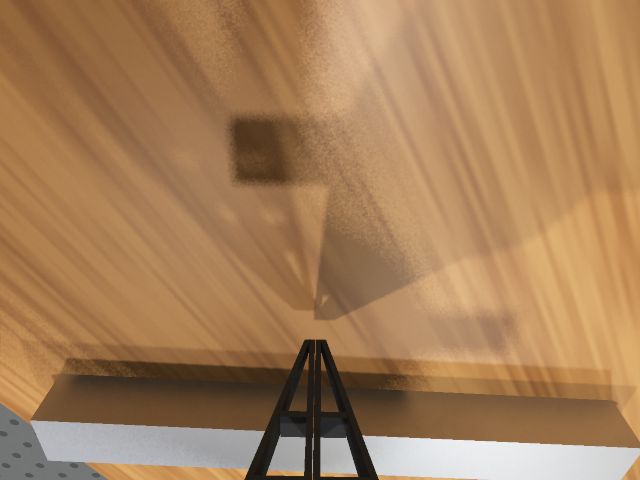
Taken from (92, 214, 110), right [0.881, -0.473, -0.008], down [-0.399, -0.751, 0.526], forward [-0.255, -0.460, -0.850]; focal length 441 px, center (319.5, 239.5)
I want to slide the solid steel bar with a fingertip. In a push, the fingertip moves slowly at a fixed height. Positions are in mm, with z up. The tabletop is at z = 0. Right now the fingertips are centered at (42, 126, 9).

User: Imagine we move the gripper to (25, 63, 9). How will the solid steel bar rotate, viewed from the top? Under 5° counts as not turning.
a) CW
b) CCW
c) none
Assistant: c

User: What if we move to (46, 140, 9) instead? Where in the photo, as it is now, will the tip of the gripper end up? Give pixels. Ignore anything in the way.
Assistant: (304, 310)
